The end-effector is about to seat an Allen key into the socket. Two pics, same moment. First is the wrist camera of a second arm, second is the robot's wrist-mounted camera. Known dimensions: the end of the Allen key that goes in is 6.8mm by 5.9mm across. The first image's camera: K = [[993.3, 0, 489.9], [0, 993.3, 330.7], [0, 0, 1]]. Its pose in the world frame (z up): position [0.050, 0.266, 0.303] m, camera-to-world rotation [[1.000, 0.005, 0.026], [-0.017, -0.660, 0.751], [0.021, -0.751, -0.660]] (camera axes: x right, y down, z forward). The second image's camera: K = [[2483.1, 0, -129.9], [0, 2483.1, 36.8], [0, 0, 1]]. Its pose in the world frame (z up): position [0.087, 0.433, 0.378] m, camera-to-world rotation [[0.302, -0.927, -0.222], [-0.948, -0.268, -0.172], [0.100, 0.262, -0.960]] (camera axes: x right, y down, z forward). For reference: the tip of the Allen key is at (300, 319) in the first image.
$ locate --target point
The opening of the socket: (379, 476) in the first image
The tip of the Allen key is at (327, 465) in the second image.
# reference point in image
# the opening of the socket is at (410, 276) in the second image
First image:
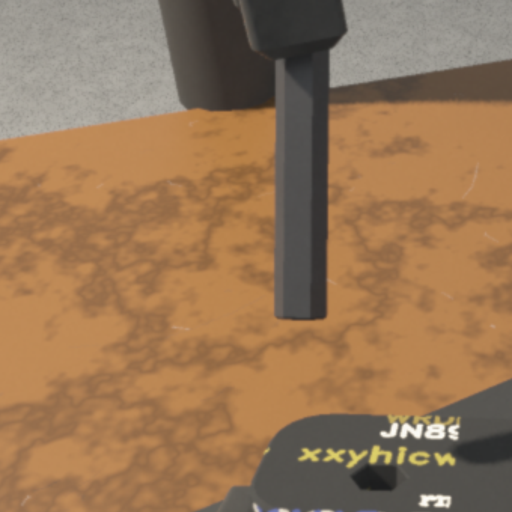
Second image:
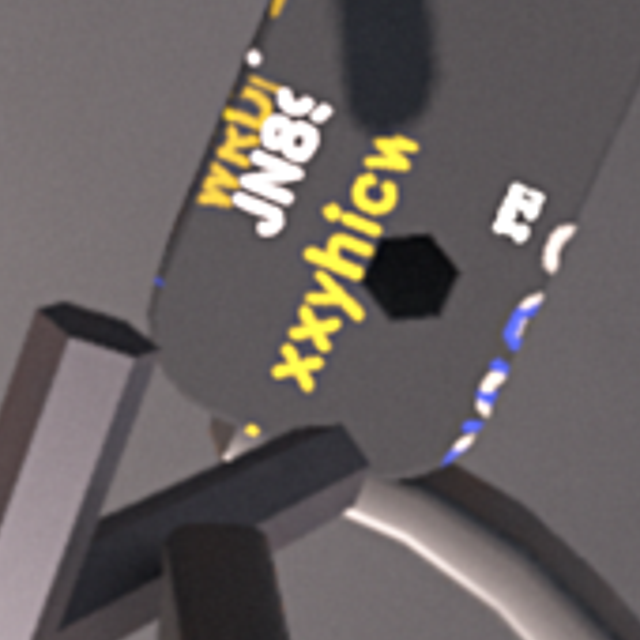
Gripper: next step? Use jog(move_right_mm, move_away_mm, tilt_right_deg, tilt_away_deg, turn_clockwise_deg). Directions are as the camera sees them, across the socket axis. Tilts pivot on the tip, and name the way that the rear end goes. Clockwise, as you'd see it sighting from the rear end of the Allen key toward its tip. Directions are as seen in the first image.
jog(9.4, -4.2, -3, -20, 3)
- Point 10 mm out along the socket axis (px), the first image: (377, 411)
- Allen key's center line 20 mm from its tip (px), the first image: (301, 163)
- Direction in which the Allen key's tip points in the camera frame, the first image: [-0.02, 1.00, 0.05]
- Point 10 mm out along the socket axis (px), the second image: (412, 310)
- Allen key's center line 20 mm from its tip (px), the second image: (219, 521)
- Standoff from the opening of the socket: 21.7 mm
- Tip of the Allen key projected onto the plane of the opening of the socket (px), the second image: (331, 376)
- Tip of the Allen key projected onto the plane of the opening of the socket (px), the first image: (309, 464)

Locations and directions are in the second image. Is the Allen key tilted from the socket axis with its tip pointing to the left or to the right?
Right

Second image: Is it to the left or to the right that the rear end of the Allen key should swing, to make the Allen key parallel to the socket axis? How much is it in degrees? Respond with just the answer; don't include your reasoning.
19° right
